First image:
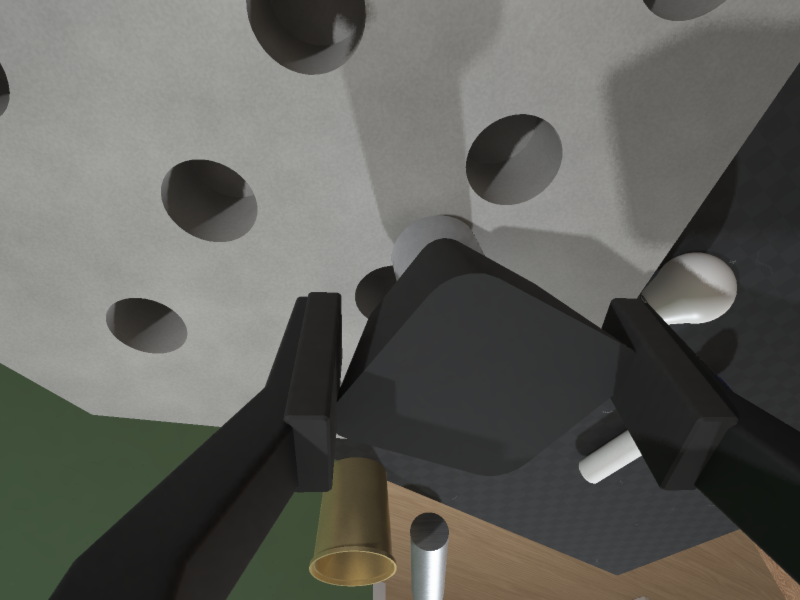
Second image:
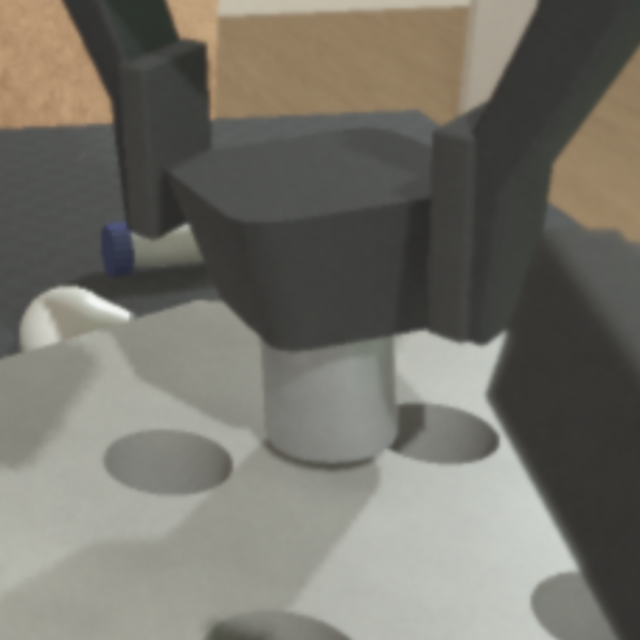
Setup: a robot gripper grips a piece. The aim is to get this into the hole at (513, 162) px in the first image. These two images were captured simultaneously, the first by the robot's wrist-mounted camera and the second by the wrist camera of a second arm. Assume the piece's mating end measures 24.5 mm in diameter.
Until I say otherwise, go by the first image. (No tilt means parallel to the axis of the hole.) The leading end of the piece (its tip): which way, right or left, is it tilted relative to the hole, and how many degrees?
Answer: Left, 6°

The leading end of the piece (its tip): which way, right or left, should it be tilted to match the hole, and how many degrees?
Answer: Right, 6°

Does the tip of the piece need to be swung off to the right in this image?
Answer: Yes.

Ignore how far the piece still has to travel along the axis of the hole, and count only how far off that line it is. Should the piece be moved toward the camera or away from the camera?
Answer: toward the camera

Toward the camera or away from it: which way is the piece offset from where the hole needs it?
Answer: Away

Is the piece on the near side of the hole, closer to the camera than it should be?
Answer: No

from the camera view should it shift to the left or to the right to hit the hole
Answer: to the right

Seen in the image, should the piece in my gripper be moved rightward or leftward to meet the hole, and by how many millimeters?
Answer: Rightward, 27.1 mm
